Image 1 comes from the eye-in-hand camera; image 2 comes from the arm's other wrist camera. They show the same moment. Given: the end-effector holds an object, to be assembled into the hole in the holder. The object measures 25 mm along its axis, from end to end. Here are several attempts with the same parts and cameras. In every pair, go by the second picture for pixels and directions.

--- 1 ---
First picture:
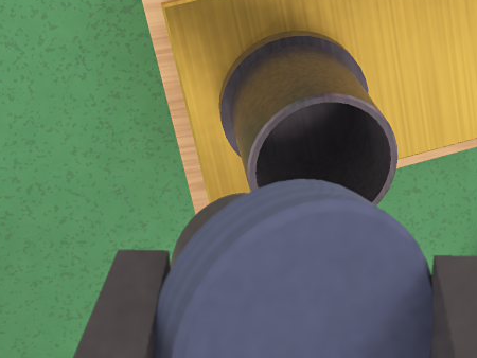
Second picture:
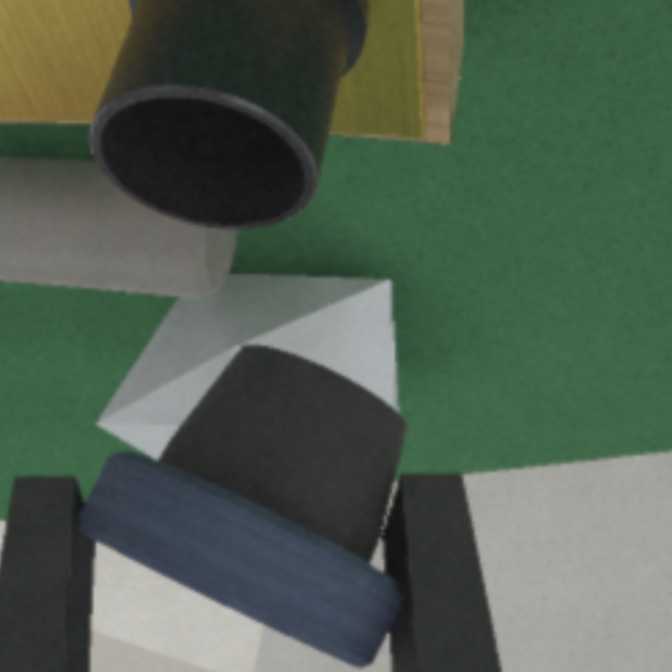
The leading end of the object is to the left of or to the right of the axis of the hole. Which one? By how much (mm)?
19 mm right
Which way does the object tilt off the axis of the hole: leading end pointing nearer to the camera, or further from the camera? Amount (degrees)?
12° nearer
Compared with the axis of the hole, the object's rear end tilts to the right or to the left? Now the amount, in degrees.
13° left

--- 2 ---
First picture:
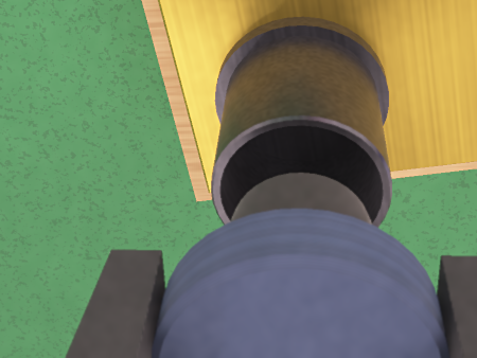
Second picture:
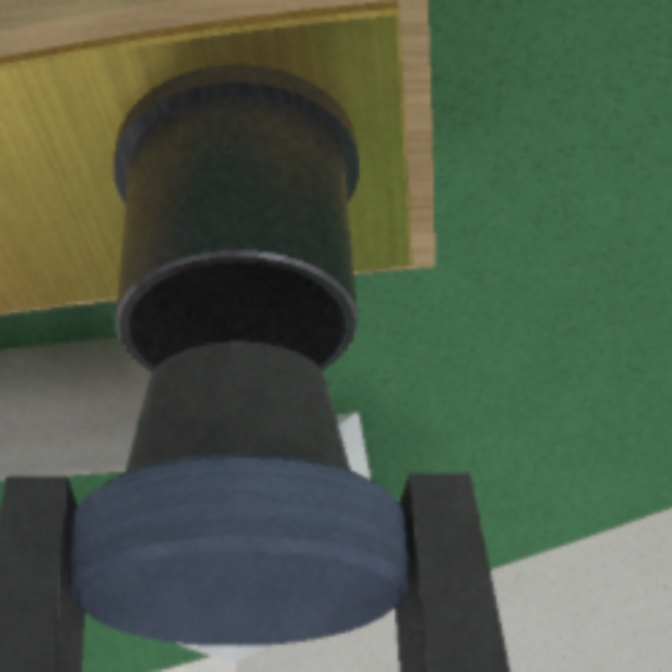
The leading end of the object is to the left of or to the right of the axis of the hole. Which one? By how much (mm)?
0 mm
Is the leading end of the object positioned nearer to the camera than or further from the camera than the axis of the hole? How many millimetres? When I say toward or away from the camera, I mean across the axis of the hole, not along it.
0 mm
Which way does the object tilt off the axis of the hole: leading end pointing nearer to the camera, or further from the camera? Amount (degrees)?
3° nearer
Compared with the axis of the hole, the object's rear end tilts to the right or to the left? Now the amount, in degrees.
0°

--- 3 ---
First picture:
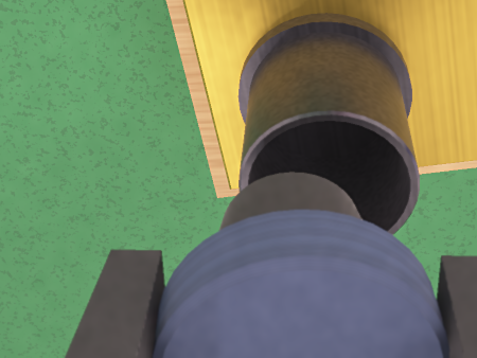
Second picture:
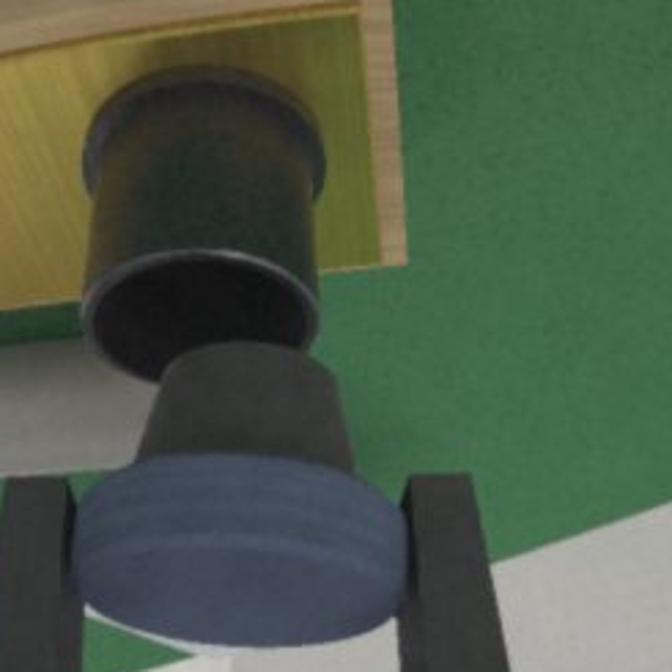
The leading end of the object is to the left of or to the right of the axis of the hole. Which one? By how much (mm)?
6 mm right
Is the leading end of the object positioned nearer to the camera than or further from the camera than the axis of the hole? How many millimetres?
0 mm
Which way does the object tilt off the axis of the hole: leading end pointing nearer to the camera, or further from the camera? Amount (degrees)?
2° nearer
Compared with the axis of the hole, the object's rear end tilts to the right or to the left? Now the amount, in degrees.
4° left
